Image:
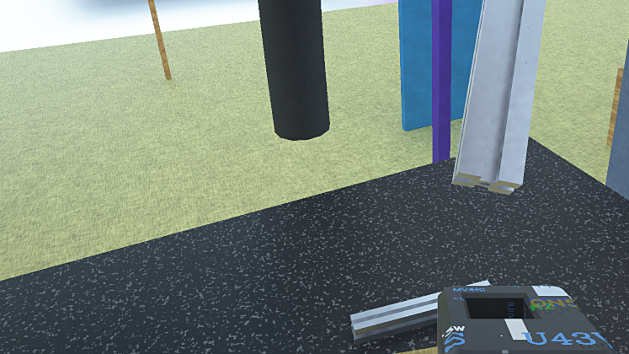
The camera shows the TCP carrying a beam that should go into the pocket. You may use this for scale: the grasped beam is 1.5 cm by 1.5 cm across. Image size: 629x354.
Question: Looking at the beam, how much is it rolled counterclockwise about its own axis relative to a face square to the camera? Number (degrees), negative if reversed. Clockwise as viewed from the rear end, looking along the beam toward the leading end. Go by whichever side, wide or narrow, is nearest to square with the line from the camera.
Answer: 7
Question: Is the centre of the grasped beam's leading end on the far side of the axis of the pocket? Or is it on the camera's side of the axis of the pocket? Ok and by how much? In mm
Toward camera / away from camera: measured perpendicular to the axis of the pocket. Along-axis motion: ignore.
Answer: 6.8 mm to the camera's side
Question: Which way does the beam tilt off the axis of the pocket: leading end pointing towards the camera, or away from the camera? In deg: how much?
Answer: 20° towards
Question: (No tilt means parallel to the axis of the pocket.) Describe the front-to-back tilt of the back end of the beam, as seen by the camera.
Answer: Leaning away from the camera
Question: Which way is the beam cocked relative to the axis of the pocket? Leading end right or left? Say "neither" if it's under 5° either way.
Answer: Left
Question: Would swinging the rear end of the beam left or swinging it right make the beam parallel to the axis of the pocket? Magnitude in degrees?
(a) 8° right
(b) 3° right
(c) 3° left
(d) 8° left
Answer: d
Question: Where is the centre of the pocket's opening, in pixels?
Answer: [498, 304]
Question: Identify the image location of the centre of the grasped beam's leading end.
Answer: [484, 184]
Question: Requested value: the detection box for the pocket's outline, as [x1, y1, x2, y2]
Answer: [465, 294, 536, 317]
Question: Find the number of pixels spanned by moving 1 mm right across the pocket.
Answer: 4.0
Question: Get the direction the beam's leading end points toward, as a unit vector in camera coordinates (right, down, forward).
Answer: [-0.19, 0.93, -0.31]
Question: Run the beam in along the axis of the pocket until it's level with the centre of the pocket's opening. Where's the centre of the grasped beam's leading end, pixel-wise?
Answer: [484, 314]
